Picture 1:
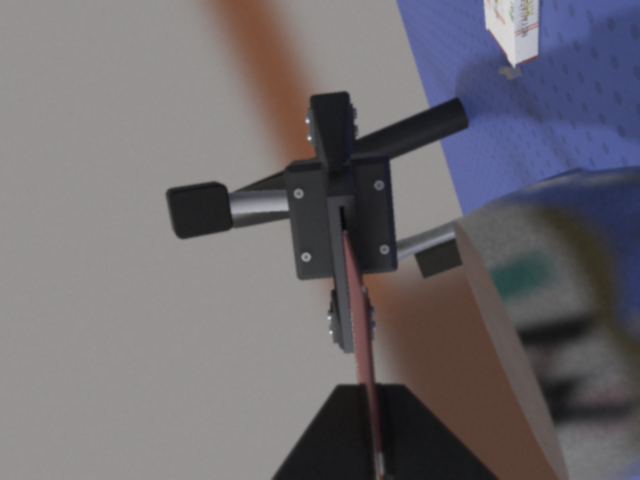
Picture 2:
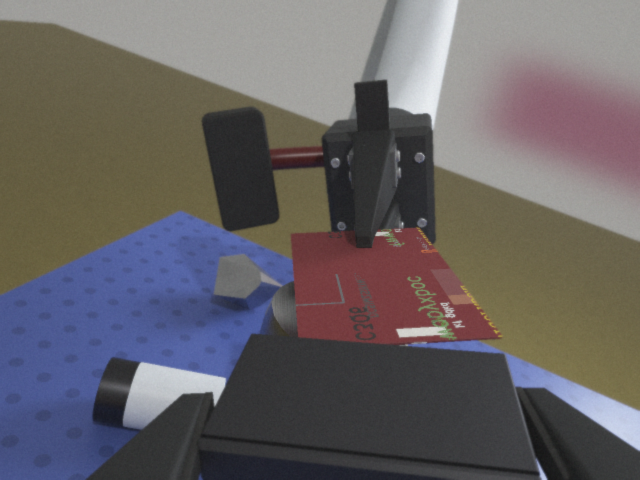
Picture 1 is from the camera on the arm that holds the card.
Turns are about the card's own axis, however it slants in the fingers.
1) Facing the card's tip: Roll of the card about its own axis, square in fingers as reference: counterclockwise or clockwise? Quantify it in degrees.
Clockwise, 5.2 deg
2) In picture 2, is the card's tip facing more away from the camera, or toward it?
Toward
